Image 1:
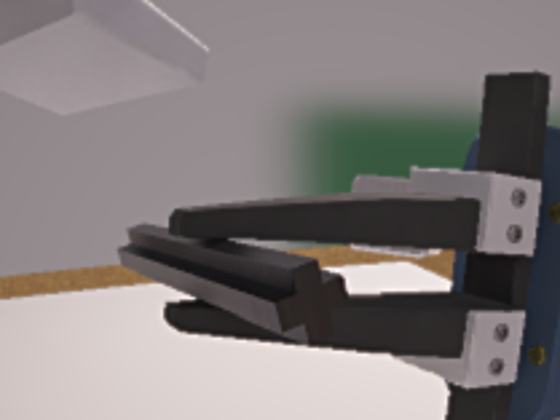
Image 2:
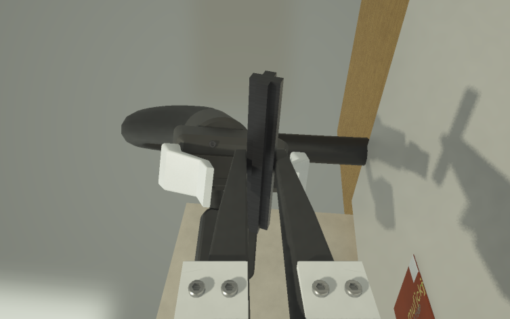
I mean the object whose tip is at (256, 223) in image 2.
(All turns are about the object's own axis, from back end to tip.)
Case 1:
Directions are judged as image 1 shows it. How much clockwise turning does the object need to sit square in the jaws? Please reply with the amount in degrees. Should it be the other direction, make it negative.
20
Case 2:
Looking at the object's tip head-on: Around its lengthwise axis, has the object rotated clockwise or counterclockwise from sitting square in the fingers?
counterclockwise
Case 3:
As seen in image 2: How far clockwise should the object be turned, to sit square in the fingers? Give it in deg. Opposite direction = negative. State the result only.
-20
